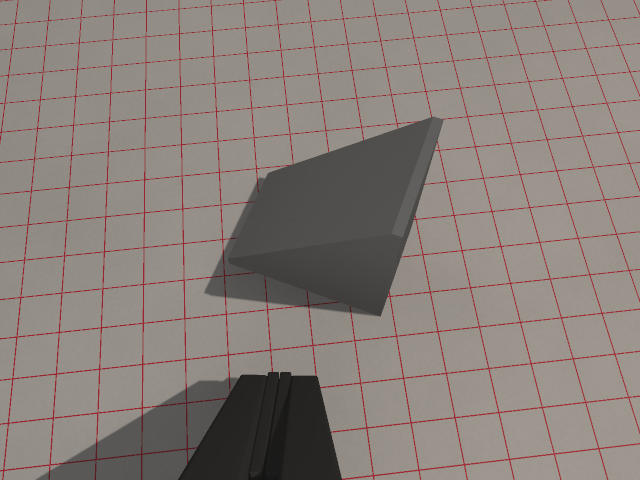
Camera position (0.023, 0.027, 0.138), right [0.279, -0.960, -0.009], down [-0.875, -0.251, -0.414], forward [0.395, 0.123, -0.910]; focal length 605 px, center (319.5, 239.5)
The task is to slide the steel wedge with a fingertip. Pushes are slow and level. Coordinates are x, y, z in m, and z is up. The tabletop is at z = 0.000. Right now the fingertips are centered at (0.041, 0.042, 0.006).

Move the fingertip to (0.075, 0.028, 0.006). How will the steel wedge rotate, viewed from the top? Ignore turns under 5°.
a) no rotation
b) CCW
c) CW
b
